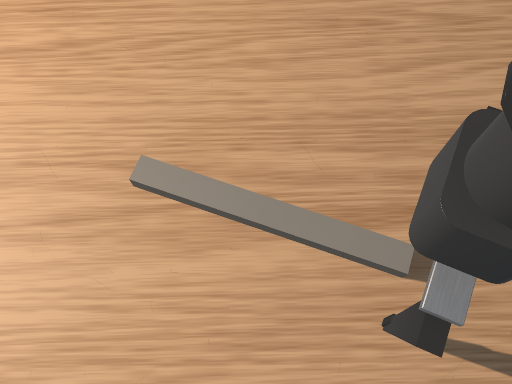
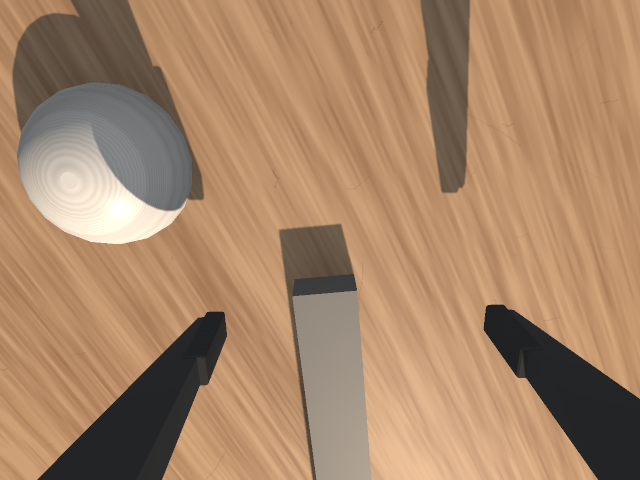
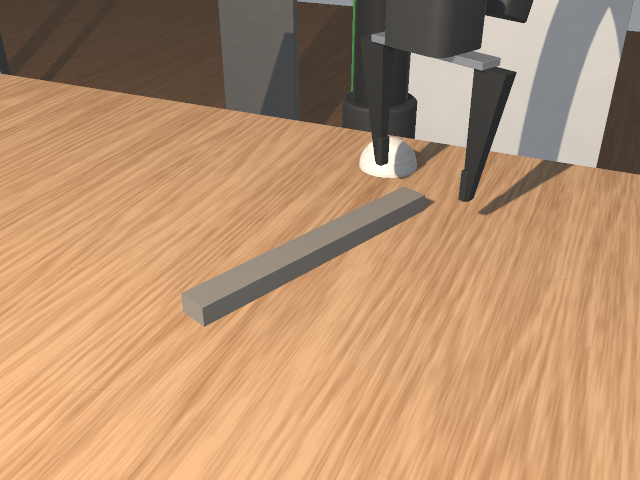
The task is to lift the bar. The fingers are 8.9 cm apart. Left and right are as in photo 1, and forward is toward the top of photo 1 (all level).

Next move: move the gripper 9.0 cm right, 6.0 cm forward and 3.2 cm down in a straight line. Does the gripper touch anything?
Yes
